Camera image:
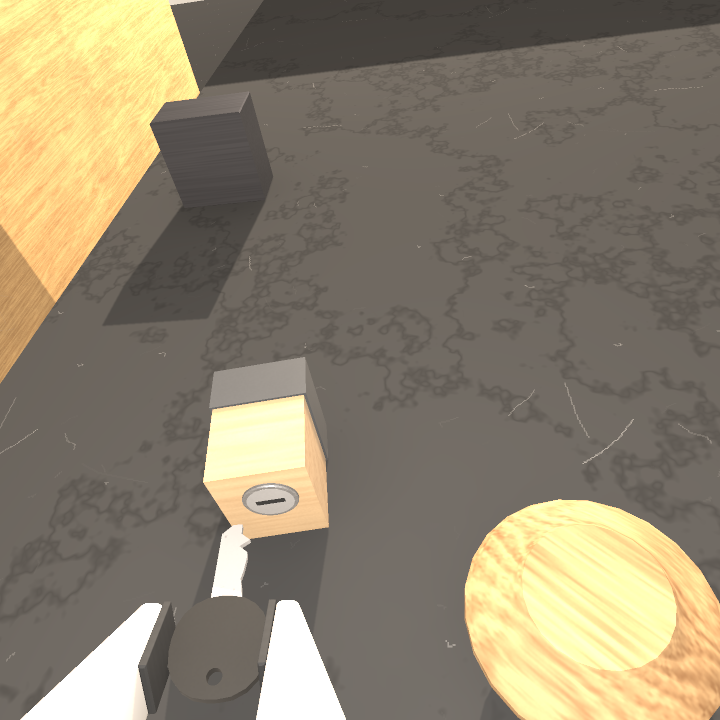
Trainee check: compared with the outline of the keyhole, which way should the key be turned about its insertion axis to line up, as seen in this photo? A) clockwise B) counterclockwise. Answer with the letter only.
B

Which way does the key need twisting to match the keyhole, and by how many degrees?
Counterclockwise, 8°

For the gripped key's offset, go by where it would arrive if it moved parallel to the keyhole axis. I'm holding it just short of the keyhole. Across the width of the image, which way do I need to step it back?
To the right.

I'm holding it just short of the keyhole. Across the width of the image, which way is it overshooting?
To the left.

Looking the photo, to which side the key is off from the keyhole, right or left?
Left

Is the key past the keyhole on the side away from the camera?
Yes

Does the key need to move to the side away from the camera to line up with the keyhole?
No

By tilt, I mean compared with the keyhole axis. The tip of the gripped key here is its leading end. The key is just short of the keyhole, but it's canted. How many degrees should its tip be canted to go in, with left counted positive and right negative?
+4°

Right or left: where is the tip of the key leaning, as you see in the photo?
right

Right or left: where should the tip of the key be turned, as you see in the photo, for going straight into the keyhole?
left

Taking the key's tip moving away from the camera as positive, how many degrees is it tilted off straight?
2°

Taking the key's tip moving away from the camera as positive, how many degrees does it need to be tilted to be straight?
-2°
